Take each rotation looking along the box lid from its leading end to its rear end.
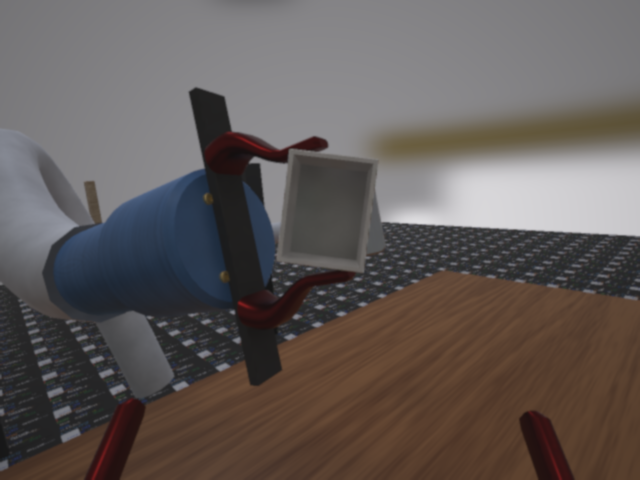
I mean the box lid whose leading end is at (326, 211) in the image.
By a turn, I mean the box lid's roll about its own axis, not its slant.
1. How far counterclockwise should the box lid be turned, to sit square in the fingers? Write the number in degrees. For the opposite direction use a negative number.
19
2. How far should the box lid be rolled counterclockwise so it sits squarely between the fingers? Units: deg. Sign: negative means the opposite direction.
19
